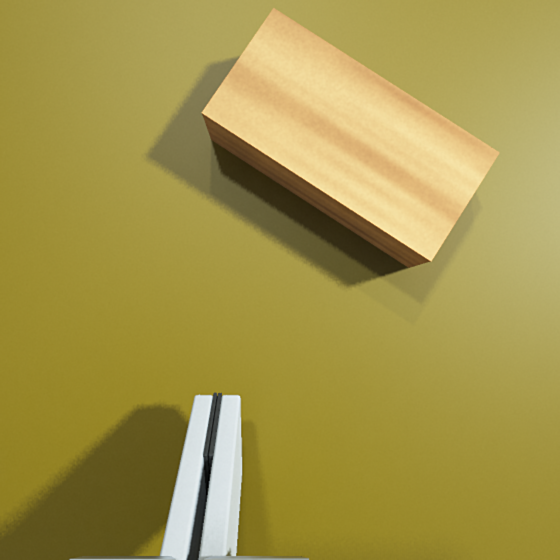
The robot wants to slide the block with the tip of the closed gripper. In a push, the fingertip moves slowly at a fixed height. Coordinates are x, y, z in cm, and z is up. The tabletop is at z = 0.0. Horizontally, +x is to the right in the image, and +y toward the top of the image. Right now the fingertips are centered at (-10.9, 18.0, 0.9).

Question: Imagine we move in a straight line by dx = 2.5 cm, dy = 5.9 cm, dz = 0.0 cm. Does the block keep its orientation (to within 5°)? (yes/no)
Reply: yes

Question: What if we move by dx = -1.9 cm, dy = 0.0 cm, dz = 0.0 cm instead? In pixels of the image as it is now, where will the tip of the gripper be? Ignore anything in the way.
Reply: (126, 433)

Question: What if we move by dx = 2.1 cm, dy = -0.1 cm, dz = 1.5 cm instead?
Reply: (333, 462)
